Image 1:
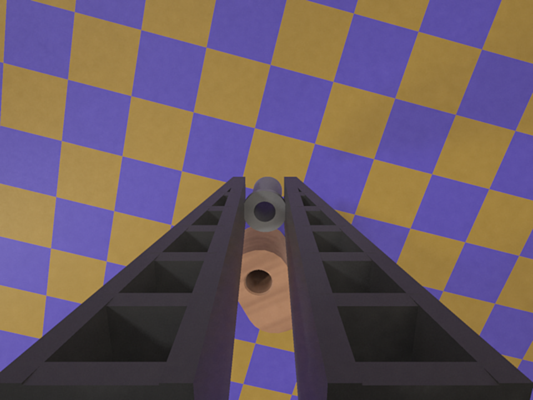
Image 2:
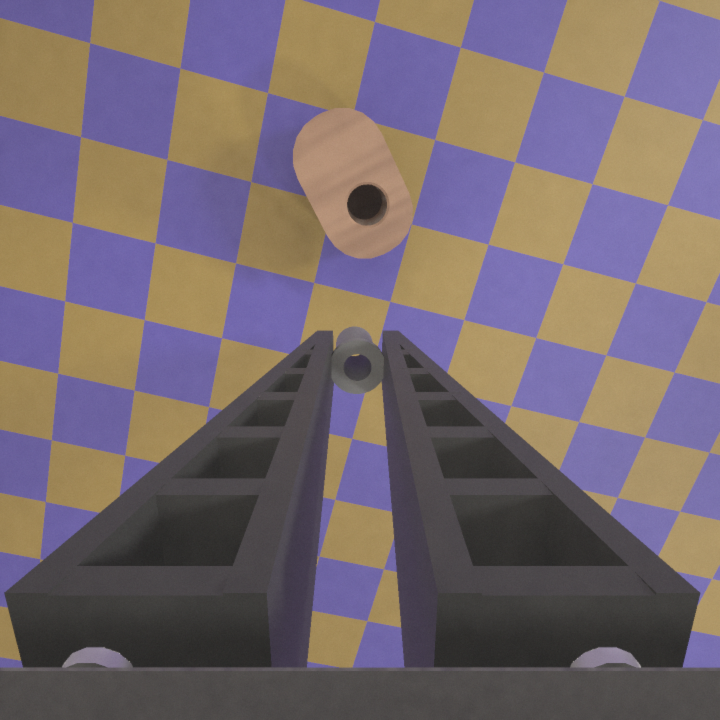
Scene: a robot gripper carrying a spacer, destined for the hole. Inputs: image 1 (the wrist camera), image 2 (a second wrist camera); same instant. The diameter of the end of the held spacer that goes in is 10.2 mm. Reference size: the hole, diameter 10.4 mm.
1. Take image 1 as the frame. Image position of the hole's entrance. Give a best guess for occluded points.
(258, 282)

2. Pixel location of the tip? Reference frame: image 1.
(267, 190)

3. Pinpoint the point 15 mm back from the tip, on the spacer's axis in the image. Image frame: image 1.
(265, 205)

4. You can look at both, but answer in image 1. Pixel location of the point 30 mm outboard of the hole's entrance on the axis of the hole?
(254, 330)

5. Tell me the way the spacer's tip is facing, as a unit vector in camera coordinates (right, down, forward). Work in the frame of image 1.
[0.05, -0.34, 0.94]

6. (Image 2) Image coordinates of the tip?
(354, 344)

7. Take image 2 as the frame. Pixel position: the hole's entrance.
(367, 205)

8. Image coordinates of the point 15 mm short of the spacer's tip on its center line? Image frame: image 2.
(356, 360)

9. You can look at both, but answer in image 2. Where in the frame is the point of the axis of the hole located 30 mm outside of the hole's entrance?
(372, 212)

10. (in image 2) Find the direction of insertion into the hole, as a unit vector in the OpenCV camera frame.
[-0.02, -0.31, 0.95]

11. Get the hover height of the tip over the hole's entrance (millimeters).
0

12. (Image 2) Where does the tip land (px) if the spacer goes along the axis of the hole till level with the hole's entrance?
(354, 343)

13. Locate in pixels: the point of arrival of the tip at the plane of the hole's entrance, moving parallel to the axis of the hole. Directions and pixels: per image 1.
(267, 190)

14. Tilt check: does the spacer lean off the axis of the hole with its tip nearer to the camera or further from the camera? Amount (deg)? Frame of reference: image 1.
1° nearer

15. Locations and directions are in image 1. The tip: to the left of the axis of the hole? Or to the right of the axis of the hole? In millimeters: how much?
1 mm right

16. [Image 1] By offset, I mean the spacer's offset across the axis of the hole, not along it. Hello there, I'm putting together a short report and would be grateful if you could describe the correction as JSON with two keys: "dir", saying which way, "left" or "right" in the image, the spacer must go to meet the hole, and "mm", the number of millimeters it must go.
{"dir": "left", "mm": 1}

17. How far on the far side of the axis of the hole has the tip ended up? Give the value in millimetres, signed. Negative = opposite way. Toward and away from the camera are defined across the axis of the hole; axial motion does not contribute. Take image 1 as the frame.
-37

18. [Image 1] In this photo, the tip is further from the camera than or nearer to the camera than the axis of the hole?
nearer

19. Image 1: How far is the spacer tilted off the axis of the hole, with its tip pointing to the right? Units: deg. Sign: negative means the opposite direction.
1

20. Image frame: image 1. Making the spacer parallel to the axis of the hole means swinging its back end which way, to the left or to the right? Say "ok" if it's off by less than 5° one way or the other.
ok
